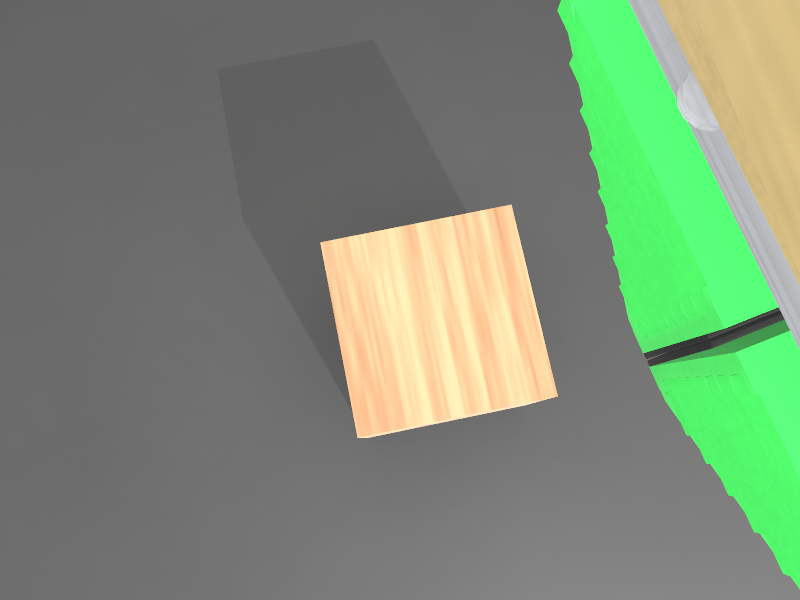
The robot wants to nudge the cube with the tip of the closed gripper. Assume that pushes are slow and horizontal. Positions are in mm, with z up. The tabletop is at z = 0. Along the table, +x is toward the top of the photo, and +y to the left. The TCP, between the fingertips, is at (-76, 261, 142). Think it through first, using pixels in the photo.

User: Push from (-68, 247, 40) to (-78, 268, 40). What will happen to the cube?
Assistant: Center of mass: (432, 331)
Path: (598, 359) to (519, 396)
Looking along the push, its line passes 27 mm left of the center of mass.
Pushing on the left turns it clockwise.
Answer: It slides, and turns clockwise by about 20° (seen from above).
